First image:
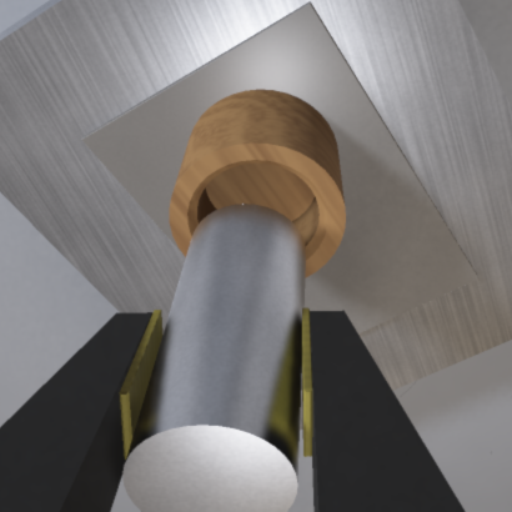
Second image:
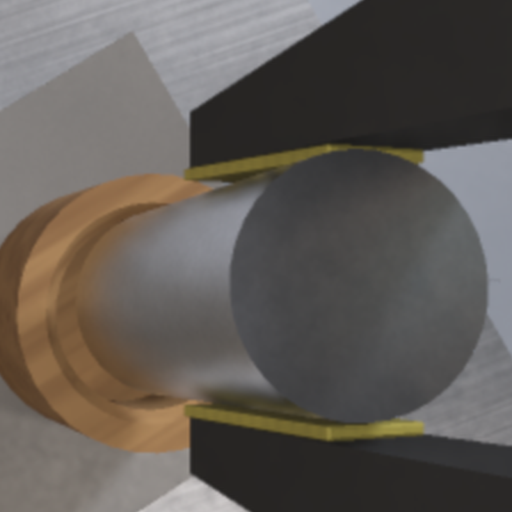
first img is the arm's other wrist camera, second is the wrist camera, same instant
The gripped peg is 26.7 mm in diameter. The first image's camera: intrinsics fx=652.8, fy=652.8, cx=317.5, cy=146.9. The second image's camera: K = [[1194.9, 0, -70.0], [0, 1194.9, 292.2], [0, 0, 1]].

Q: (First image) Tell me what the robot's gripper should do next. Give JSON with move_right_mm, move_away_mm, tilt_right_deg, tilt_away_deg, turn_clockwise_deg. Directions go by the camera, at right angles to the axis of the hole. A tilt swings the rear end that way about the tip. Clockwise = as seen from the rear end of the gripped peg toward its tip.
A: {"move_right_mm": 1.5, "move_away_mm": -1.8, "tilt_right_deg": 2, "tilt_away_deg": 0, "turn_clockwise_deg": 0}
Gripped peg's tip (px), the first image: (248, 252)
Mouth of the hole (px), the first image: (258, 220)
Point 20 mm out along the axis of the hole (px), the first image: (253, 274)
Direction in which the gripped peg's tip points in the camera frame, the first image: [0.01, -0.47, 0.88]
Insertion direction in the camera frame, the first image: [-0.03, -0.48, 0.88]
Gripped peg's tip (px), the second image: (165, 302)
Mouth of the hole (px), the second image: (154, 313)
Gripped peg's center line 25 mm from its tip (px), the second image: (231, 296)
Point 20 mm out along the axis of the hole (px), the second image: (200, 316)
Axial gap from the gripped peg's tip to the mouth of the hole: 10.2 mm
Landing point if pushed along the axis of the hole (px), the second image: (143, 302)
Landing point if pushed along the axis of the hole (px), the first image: (251, 226)
